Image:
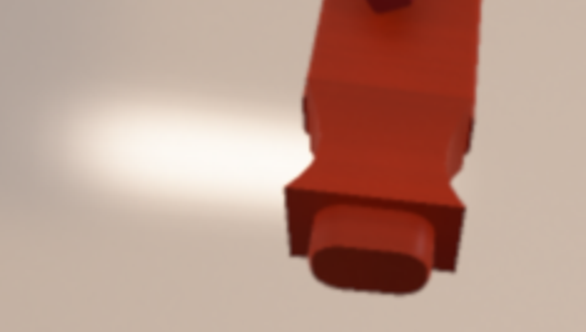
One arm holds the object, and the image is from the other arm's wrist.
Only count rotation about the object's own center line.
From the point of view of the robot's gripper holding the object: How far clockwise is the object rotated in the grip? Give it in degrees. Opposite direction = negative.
-27

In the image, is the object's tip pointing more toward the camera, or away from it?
toward
